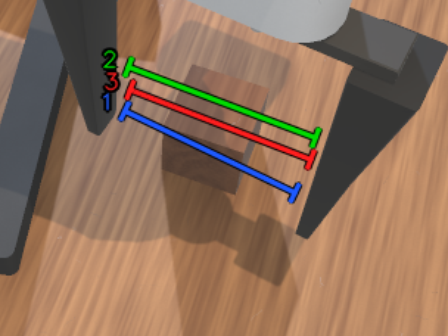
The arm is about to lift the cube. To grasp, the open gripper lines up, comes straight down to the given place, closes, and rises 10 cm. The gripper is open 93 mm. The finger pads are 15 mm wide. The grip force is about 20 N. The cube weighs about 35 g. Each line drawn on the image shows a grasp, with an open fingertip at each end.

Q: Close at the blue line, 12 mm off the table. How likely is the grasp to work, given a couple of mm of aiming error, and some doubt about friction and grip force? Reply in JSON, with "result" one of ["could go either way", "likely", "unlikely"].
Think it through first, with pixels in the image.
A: Open fingertips: (124, 111) and (294, 192)
Way in: clear.
The fingers overlap it by 27 mm from their tips.
Width at the pads: 41 mm
Once gripped, the pads press on it about 5° from head-on.
Weight: about 35 g
Center of mass: (213, 129), 8 mm horizontally from the middle of where it's gripped
The pads can hold that.
Answer: {"result": "likely"}
